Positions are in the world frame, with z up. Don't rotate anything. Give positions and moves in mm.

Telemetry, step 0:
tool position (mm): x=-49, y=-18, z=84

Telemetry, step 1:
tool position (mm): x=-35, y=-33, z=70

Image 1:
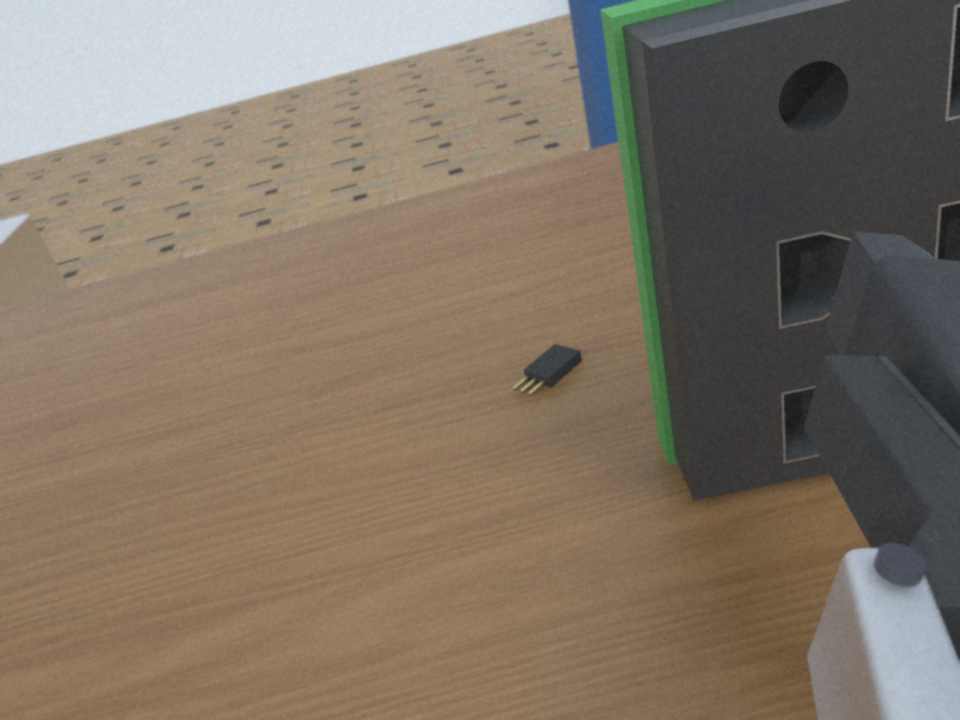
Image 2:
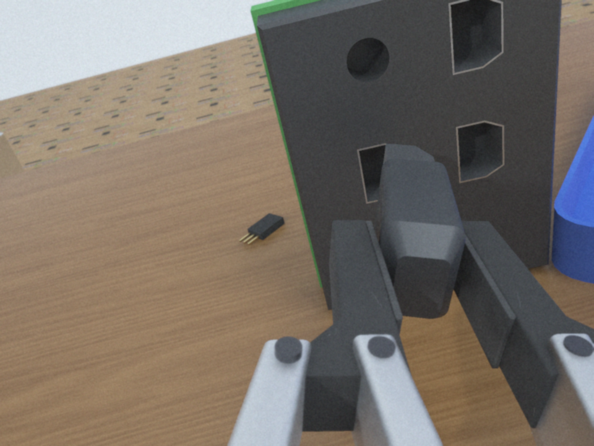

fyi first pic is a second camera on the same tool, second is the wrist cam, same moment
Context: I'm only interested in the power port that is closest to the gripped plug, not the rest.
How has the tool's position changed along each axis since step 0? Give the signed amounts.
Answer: x=14, y=-15, z=-14
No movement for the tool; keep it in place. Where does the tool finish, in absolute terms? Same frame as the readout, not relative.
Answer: x=-35, y=-33, z=70
